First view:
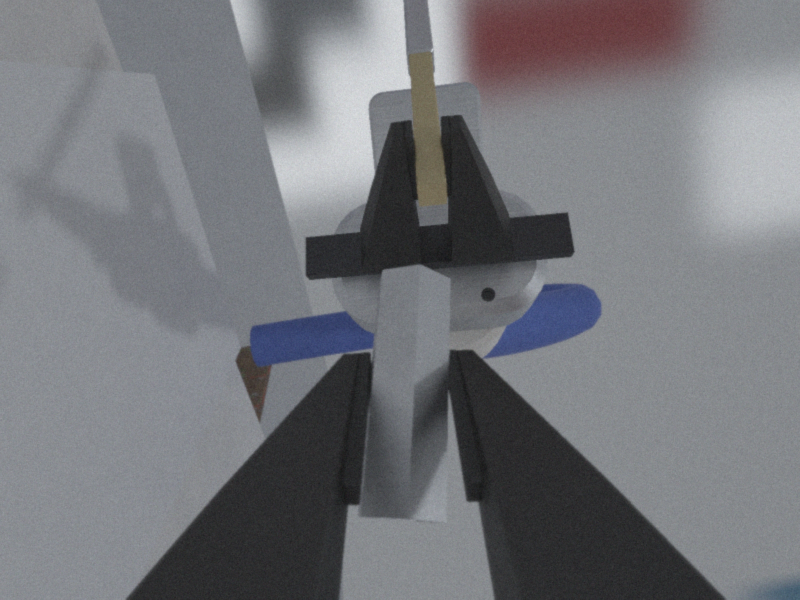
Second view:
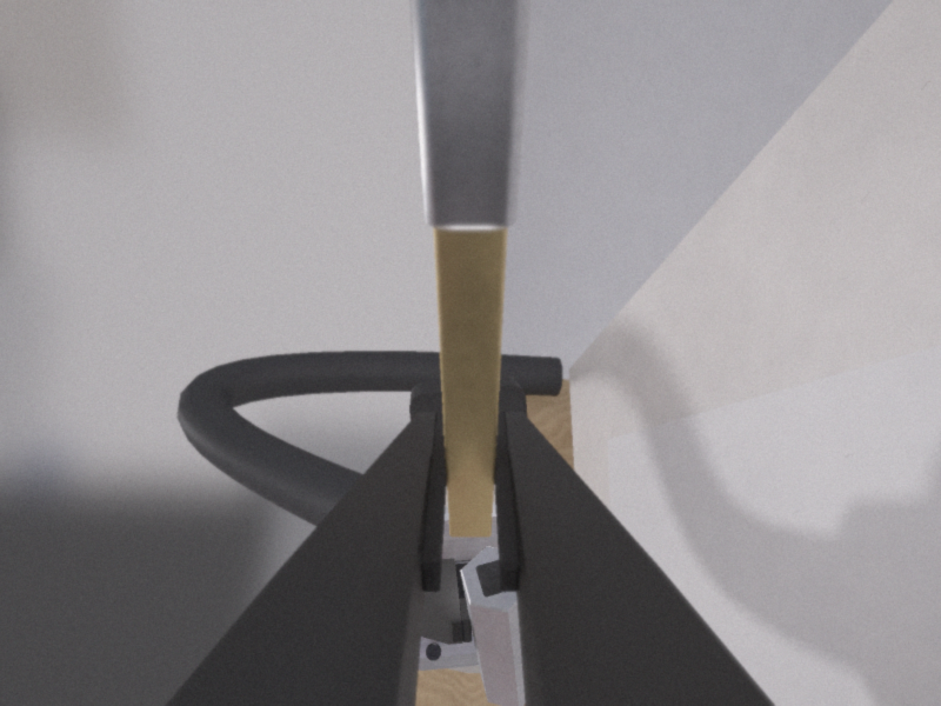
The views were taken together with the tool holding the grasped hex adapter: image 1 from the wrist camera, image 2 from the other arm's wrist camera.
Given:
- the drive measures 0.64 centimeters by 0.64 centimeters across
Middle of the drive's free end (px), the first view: [432, 194]
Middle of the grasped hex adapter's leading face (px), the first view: [413, 282]
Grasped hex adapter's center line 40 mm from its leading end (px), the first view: [400, 514]
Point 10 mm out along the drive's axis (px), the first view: [435, 228]
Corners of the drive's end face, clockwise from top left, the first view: [416, 185], [446, 182], [447, 204], [419, 206]
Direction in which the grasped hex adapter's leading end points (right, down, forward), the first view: [0.06, -0.90, 0.44]
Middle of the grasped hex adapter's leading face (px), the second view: [496, 576]
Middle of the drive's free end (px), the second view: [470, 518]
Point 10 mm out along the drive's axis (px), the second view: [470, 548]
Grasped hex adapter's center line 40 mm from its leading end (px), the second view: [509, 675]
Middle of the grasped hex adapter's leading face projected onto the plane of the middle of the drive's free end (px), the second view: [501, 507]
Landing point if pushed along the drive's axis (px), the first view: [409, 191]

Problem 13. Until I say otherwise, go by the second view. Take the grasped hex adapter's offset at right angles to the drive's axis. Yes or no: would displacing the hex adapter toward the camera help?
Yes

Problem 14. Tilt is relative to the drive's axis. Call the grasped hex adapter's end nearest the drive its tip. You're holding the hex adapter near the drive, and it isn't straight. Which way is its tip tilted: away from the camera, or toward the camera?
away

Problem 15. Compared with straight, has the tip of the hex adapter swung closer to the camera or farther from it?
farther

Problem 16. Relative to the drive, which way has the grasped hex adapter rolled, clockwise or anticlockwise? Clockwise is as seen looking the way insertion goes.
Clockwise

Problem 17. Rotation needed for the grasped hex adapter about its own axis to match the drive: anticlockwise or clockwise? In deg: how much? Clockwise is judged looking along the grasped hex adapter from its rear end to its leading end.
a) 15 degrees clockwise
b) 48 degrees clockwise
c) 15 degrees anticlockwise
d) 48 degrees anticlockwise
c

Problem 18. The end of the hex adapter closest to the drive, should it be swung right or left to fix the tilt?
It should be swung right.

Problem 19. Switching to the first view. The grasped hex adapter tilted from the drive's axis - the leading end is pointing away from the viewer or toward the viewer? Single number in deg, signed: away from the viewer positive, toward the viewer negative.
-8

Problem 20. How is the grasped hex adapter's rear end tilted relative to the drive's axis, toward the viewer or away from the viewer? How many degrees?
Away, 8 degrees
